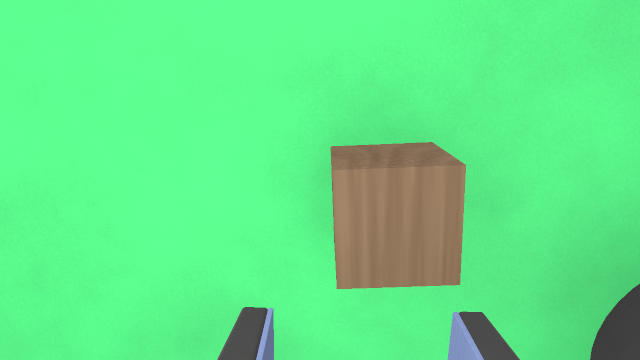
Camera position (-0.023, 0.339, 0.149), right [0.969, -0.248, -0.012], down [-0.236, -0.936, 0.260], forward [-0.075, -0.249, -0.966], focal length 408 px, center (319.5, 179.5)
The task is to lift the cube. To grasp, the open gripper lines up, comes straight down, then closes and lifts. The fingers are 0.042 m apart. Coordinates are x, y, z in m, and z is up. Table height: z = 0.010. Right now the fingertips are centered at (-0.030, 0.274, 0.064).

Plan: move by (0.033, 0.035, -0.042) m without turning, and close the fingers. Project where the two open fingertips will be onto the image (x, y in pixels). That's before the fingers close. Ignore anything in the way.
(362, 142) and (496, 144)

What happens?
A finger hits the cube on the way in.

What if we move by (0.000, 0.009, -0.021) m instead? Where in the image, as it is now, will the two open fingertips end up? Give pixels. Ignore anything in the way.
(274, 271) and (421, 274)

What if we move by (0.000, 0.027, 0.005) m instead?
(236, 253) and (434, 257)

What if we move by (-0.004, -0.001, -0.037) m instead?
(278, 277) and (405, 279)

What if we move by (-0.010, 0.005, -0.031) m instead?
(249, 275) and (384, 277)

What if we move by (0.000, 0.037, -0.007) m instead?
(234, 193) and (412, 197)
